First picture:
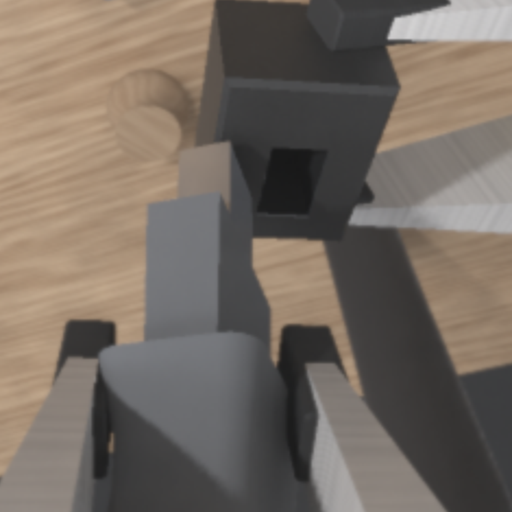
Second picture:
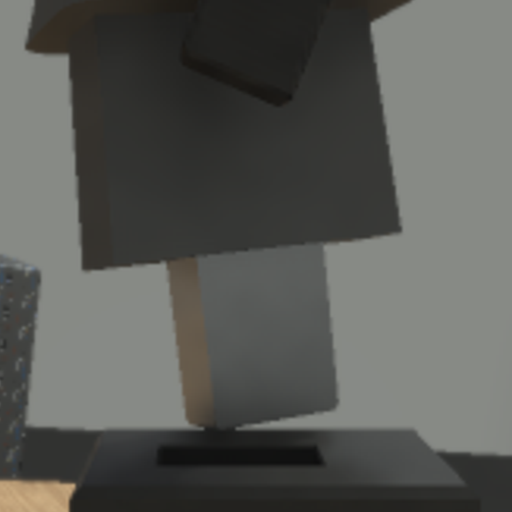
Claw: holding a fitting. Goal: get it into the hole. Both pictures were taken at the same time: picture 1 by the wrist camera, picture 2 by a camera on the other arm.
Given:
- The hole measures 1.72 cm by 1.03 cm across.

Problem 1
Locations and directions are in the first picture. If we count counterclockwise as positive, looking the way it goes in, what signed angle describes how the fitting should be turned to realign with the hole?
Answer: -23°
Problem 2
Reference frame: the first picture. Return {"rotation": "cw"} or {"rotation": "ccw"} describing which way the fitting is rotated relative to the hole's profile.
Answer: {"rotation": "ccw"}
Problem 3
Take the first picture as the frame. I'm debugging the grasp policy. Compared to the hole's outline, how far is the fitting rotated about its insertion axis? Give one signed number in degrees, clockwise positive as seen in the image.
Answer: -23°
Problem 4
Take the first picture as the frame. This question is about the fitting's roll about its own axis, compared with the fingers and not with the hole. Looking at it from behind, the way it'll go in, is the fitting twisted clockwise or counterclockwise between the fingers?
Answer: counterclockwise
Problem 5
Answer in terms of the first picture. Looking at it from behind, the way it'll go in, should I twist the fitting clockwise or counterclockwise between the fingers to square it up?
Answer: clockwise
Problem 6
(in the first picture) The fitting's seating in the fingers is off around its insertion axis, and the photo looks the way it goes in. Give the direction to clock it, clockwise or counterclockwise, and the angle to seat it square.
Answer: clockwise, 20°
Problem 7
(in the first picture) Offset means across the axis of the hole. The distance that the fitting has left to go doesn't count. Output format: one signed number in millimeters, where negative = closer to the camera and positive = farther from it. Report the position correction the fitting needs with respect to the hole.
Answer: 7.1
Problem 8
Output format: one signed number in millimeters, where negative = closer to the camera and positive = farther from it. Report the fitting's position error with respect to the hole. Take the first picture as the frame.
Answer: -7.1
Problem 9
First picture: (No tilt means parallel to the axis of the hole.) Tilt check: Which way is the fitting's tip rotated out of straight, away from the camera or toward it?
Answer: The tip is rotated 6° toward the camera.
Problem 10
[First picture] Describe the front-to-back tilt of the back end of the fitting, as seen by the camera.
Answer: Leaning away from the camera
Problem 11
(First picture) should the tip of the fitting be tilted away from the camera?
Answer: yes
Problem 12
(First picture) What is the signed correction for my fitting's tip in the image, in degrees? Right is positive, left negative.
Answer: -5°
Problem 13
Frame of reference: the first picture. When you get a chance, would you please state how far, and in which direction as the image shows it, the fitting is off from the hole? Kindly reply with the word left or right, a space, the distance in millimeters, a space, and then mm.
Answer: left 13.4 mm
